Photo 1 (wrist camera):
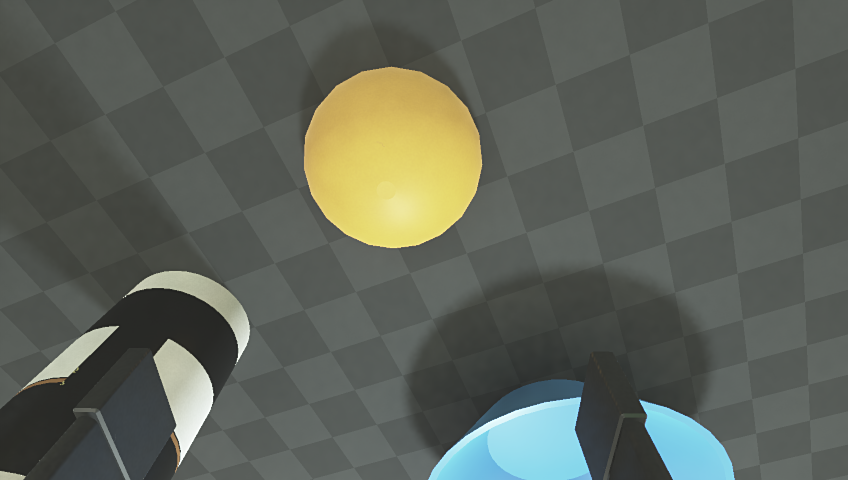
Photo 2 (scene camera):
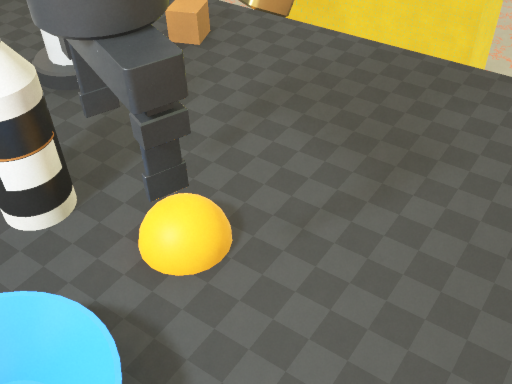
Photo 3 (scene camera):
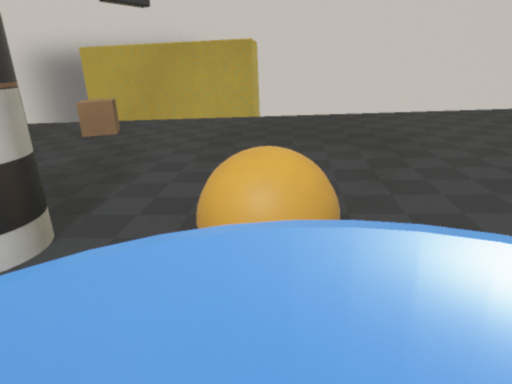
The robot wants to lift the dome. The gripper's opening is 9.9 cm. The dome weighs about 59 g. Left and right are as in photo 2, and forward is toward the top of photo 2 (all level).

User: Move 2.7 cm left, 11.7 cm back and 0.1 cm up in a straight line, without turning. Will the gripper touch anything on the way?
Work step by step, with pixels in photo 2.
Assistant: Path of the gripper's tip: [132, 147] to [34, 293]
Height above the table: 10.1 cm to 10.2 cm
Nothing is in the way.
Answer: No.
